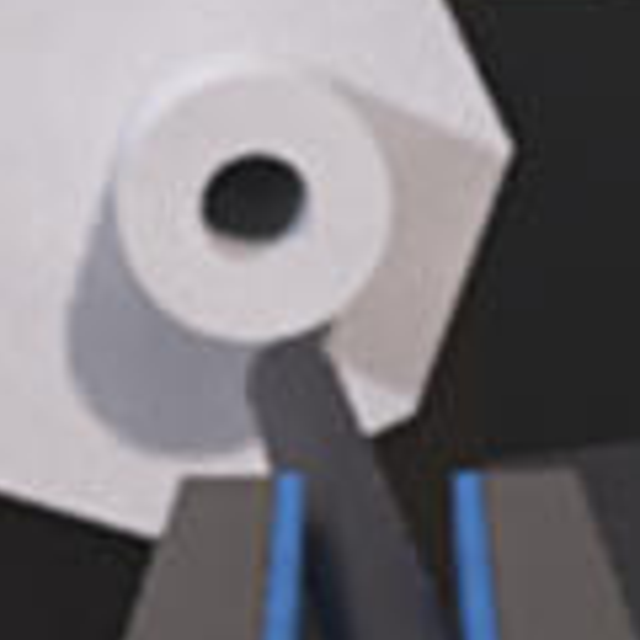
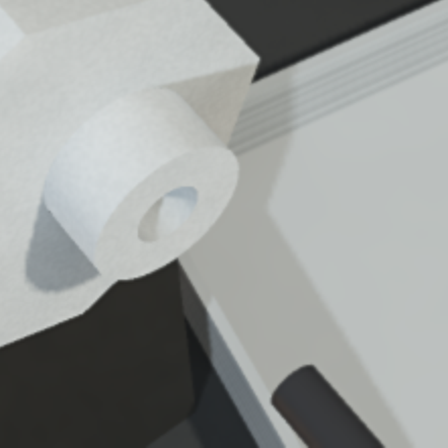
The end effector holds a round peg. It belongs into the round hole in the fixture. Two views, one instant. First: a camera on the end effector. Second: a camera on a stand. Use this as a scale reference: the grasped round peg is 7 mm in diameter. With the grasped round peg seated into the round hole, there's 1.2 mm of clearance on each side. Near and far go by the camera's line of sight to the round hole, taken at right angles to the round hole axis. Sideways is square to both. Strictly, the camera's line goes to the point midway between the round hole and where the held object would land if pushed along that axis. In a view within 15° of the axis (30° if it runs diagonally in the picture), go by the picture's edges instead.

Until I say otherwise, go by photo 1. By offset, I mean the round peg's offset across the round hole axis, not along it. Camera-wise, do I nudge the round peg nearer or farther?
nearer

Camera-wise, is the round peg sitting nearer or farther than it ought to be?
farther
